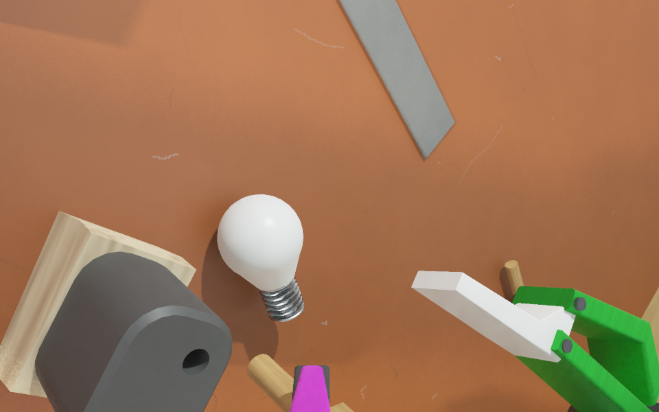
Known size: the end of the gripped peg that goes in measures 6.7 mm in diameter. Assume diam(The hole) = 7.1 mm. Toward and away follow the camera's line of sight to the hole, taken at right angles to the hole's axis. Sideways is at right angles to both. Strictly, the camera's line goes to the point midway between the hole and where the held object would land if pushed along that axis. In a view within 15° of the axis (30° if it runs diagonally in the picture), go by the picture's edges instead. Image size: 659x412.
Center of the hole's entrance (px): (196, 362)
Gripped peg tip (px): (259, 366)
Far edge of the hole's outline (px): (203, 369)
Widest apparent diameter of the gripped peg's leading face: 29 px
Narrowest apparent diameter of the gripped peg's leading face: 20 px
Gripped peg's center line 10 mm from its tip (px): (281, 388)
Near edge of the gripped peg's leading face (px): (252, 359)
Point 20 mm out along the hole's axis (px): (234, 405)
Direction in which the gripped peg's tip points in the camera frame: [-0.58, -0.30, 0.76]
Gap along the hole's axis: 12.0 mm
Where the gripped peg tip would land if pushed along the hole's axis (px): (235, 343)
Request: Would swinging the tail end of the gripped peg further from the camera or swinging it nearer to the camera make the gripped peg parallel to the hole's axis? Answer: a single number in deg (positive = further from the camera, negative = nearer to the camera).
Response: 0
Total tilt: 0 degrees
